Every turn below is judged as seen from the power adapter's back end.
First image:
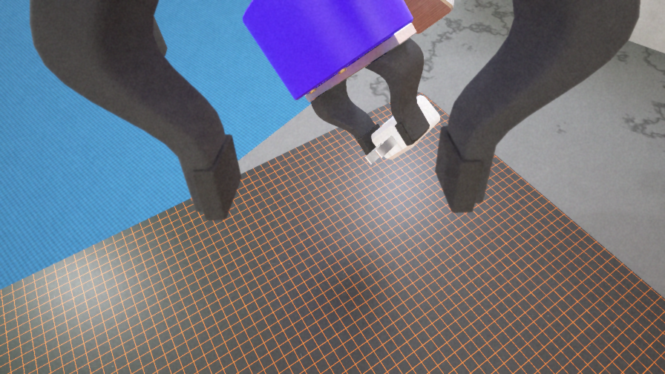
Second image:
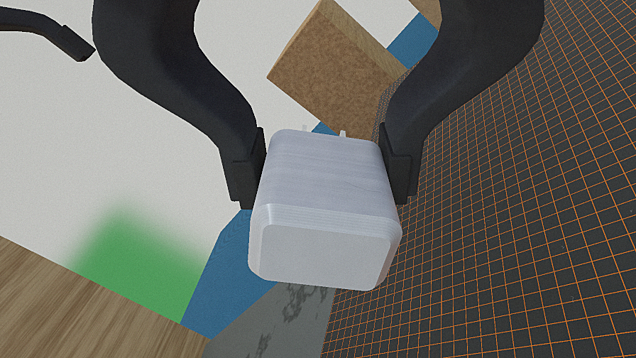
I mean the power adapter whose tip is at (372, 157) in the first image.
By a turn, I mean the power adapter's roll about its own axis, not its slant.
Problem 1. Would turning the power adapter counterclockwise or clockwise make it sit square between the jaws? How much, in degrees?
counterclockwise, 11 degrees
